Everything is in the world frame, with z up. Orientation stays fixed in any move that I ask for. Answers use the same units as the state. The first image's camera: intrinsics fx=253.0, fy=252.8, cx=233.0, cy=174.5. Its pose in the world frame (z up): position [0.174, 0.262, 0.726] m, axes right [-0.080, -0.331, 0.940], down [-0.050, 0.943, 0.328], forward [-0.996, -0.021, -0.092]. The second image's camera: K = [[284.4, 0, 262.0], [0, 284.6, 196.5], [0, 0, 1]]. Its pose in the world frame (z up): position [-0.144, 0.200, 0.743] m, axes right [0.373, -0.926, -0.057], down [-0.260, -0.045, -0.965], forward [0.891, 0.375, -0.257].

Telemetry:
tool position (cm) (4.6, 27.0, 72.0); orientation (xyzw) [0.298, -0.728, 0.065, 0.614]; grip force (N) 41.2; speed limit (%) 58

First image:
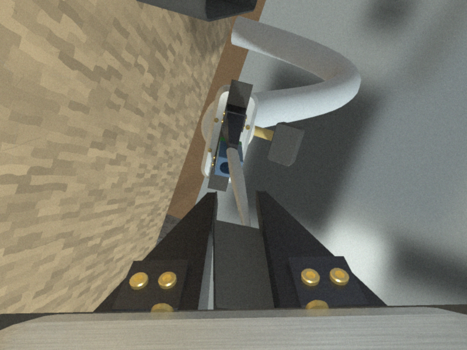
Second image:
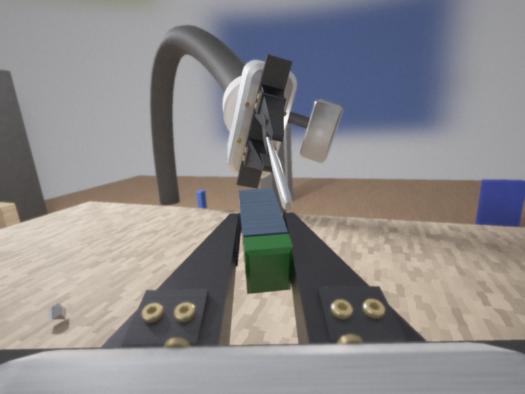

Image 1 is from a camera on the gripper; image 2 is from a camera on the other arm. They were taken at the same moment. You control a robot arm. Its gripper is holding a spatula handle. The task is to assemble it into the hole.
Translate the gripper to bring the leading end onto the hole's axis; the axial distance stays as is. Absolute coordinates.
(3.8, 28.4, 72.1)
